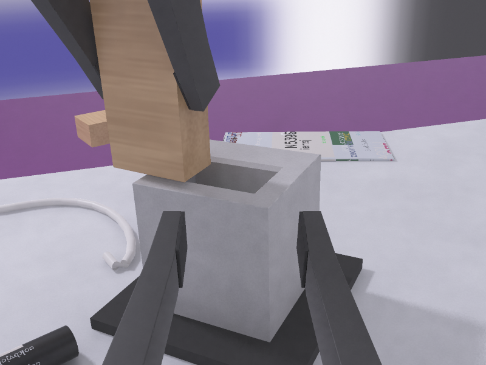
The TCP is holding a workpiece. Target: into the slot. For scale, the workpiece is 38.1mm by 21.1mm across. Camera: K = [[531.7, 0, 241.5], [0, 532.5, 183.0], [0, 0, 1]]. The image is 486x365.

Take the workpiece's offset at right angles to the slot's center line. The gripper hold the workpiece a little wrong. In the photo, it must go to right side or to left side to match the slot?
Right side
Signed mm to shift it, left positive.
-26 mm
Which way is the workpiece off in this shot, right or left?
It's off to the left.
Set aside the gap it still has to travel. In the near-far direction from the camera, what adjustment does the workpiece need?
Move it nearer the camera.
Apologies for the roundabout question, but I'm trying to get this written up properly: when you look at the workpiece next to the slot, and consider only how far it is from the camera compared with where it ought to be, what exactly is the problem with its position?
It's too far from the camera
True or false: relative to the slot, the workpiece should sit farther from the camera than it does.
False
